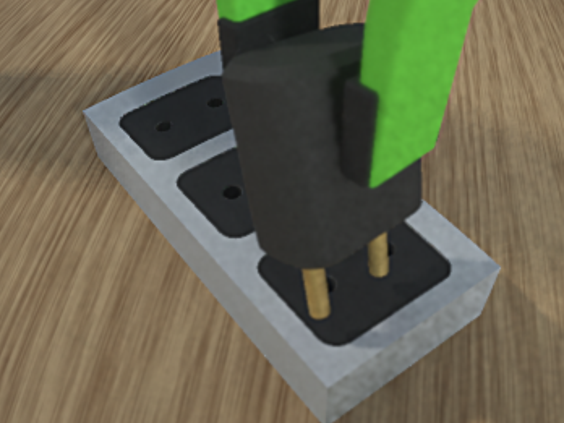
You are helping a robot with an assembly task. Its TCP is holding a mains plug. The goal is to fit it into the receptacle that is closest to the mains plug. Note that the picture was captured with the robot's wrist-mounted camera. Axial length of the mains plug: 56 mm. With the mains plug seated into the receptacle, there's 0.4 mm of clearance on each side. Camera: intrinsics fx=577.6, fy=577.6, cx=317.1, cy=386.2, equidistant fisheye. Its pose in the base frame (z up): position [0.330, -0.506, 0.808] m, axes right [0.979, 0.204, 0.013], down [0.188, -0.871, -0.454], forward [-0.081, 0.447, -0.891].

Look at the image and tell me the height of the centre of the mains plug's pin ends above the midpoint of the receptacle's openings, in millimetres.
5.7 mm
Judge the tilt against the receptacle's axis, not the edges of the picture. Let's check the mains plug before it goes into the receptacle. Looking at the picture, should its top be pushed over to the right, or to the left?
Right
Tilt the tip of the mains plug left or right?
Left
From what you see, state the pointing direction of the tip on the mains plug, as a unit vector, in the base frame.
[0.19, -0.25, -0.95]
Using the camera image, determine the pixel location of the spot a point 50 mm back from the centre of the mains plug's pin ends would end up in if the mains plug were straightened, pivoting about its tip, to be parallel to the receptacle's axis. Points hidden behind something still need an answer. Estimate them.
(369, 106)
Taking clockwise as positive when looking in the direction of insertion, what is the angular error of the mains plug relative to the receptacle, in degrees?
-7°
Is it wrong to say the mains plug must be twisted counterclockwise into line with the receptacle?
Yes
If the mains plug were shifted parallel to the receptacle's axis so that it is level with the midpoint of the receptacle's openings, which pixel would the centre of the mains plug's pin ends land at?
(349, 306)
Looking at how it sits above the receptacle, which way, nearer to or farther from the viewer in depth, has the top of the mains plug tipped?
Away from the viewer
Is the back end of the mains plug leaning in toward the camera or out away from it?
away
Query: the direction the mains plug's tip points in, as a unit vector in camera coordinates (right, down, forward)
[0.12, 0.68, 0.72]
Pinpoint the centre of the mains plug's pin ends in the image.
(350, 292)
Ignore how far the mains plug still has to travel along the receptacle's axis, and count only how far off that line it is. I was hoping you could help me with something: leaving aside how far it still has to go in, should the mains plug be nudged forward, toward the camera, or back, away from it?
back
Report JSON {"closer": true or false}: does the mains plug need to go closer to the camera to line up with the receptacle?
{"closer": false}
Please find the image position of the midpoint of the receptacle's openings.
(355, 265)
